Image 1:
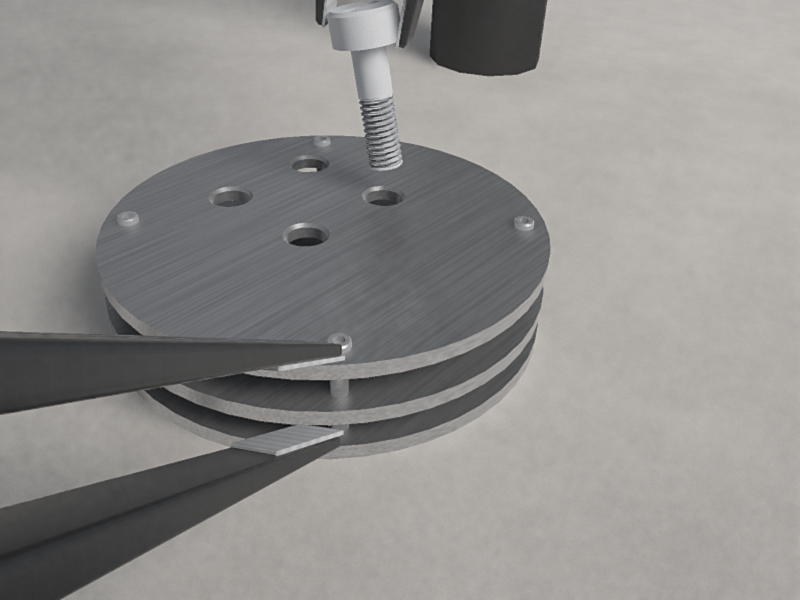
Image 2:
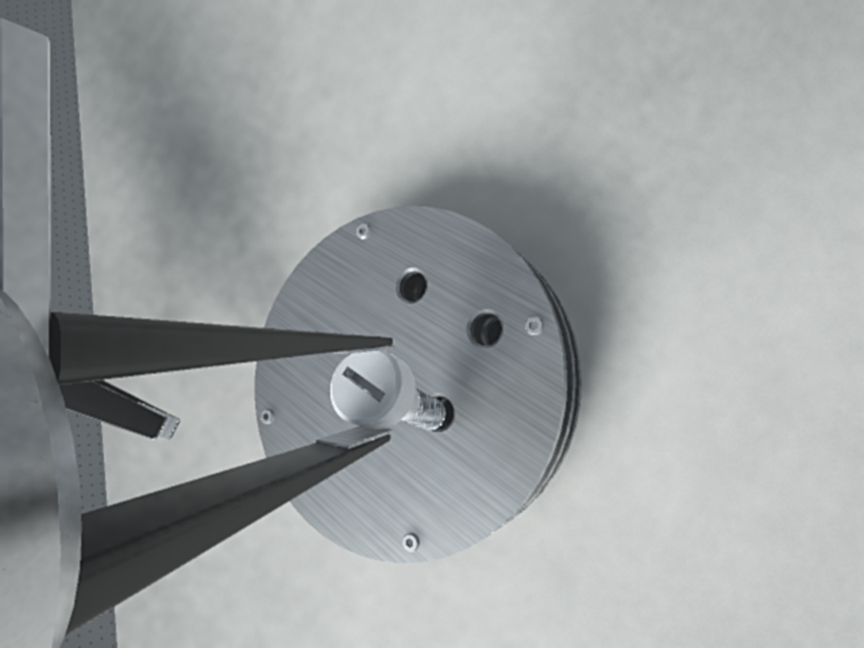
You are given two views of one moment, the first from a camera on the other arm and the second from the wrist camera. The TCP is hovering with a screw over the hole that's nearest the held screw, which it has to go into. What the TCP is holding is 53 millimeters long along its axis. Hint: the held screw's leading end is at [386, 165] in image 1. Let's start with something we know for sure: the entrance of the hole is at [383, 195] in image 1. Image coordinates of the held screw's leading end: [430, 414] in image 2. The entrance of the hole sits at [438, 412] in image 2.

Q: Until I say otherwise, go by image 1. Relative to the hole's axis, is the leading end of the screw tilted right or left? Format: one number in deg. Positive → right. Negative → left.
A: 10
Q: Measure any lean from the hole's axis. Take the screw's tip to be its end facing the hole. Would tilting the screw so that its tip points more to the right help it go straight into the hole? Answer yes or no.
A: no
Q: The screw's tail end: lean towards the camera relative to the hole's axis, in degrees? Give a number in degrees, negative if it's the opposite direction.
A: -6
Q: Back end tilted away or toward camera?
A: away
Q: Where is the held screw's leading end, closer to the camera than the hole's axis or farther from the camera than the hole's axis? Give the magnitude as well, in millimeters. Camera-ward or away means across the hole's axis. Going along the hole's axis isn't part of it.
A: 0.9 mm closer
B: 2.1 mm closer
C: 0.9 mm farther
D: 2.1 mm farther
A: D
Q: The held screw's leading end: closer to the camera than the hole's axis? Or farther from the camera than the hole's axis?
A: Farther
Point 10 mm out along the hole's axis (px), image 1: [384, 169]
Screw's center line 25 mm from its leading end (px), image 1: [375, 93]
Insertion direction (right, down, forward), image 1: [-0.04, 0.82, 0.57]
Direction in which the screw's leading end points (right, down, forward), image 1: [0.14, 0.86, 0.49]
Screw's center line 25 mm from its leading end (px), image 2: [403, 401]
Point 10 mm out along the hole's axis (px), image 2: [426, 413]
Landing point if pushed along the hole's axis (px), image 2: [443, 413]
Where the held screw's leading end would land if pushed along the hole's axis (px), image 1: [385, 193]
